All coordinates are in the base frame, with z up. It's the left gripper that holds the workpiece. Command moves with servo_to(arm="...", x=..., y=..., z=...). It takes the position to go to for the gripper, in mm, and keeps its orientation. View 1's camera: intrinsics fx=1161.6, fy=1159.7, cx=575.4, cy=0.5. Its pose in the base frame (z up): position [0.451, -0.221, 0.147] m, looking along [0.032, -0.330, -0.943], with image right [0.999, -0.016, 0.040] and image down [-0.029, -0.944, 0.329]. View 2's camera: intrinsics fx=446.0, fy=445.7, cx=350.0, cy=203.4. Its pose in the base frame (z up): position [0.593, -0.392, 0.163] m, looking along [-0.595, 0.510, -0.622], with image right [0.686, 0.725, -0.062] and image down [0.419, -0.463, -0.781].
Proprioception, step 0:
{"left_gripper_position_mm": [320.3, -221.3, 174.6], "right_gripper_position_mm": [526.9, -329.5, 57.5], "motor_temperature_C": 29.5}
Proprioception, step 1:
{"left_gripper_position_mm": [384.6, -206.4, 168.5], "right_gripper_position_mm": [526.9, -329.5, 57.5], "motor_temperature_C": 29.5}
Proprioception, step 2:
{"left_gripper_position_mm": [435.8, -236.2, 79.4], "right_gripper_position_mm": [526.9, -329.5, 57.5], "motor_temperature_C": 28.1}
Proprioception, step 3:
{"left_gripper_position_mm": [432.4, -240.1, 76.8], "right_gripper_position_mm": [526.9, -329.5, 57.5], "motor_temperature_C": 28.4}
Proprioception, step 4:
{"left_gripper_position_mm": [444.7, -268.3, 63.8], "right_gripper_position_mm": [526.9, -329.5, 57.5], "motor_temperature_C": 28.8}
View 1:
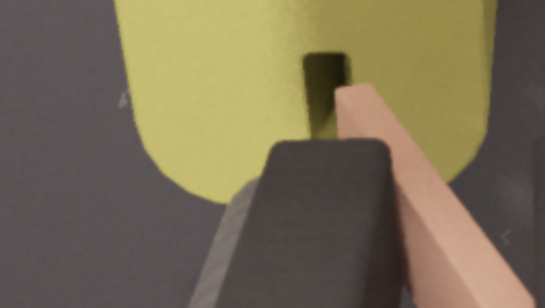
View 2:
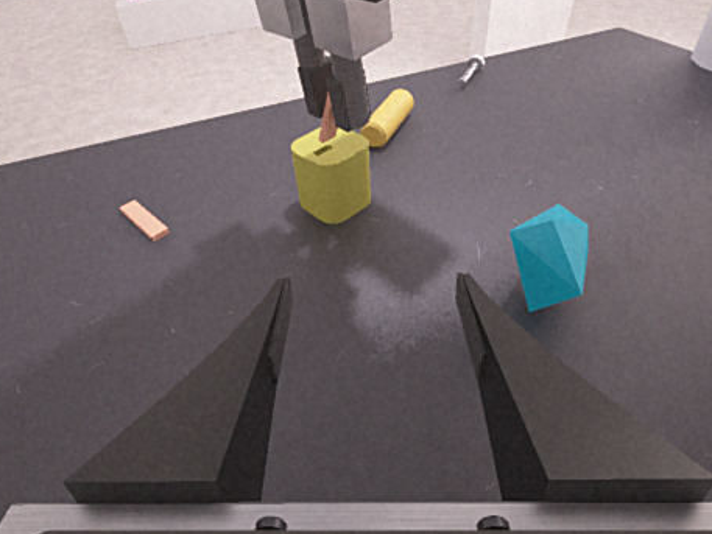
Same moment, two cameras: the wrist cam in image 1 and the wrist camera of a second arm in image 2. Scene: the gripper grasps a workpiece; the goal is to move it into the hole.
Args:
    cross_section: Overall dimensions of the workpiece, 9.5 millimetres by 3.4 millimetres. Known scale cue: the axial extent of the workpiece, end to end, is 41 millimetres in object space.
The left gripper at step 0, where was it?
[320.3, -221.3, 174.6]
